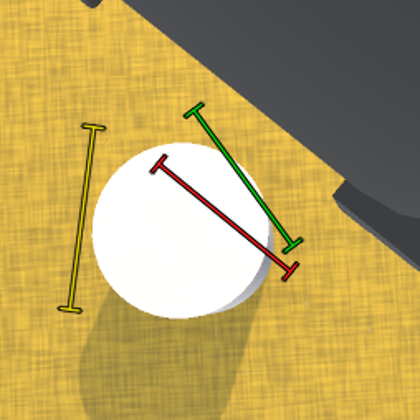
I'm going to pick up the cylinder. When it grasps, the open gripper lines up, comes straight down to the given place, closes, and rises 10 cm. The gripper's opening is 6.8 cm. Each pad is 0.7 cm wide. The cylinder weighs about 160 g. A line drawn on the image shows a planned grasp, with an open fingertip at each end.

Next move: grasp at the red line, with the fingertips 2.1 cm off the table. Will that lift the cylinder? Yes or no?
Yes
